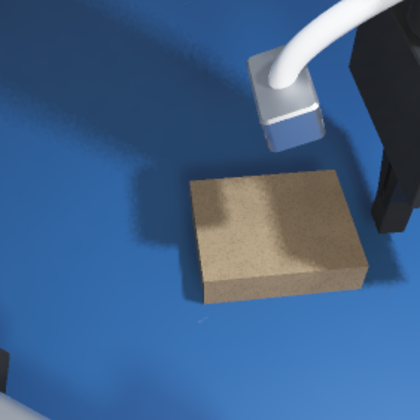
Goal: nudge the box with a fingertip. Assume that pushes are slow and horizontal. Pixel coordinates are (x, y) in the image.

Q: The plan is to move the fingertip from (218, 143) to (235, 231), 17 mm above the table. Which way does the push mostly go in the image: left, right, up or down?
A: down

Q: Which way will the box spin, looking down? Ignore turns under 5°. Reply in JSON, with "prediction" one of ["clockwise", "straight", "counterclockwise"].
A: {"prediction": "counterclockwise"}
